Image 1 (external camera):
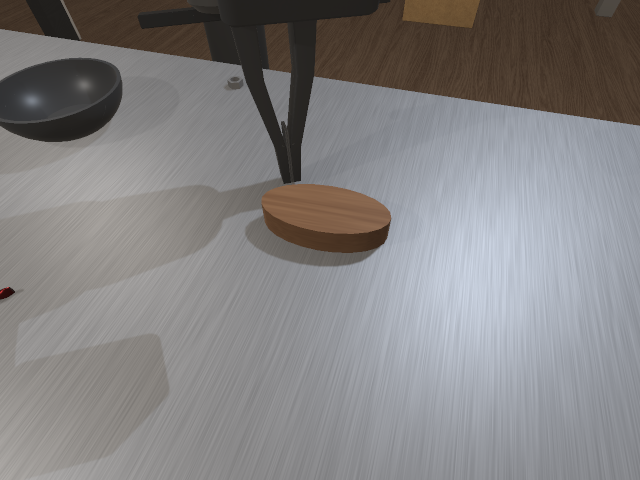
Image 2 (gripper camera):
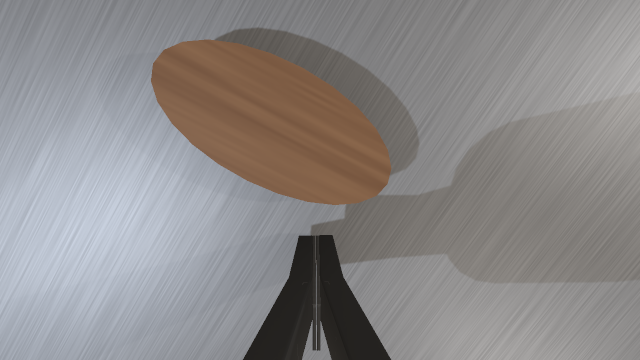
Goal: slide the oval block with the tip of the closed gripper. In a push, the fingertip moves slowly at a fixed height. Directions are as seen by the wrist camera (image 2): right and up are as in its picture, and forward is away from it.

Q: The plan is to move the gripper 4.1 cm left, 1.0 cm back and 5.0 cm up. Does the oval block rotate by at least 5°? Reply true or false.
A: true
